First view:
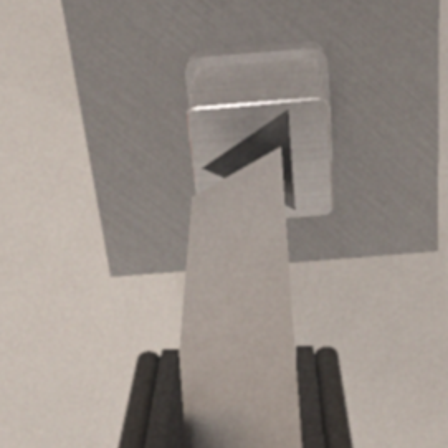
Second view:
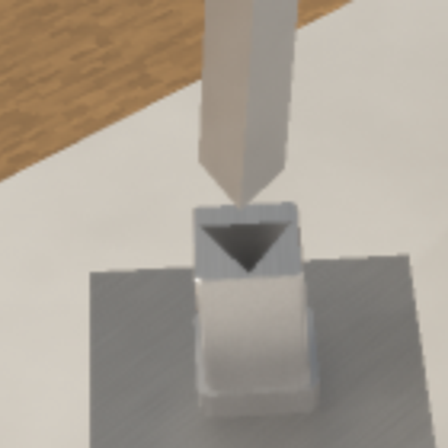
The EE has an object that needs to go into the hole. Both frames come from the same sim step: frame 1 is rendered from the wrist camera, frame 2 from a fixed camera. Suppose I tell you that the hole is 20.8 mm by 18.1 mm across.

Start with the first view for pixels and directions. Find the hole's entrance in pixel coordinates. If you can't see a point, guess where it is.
[261, 163]

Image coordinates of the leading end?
[251, 194]

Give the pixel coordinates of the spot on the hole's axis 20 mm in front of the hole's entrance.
[262, 200]

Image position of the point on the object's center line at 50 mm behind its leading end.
[254, 359]

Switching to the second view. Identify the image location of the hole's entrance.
[246, 240]

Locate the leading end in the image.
[241, 182]

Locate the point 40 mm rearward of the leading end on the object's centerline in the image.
[251, 17]

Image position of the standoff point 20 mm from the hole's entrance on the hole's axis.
[240, 164]

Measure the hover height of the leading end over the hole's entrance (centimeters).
1.70 cm

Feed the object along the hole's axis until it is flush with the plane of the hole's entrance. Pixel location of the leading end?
[246, 246]

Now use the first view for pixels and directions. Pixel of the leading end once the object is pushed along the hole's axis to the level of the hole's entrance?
[251, 163]

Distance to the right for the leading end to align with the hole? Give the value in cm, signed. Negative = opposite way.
+0.20

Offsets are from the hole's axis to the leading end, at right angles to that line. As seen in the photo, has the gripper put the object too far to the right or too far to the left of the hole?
It has put it too far to the left.

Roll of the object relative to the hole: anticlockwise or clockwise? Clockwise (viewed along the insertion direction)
Clockwise

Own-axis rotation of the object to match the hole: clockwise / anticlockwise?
Anticlockwise

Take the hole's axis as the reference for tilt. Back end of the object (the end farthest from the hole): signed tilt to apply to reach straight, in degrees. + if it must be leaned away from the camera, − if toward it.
-7°

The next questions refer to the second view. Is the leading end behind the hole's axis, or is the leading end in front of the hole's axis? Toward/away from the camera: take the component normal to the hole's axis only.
In front

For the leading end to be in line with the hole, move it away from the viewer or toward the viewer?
Away
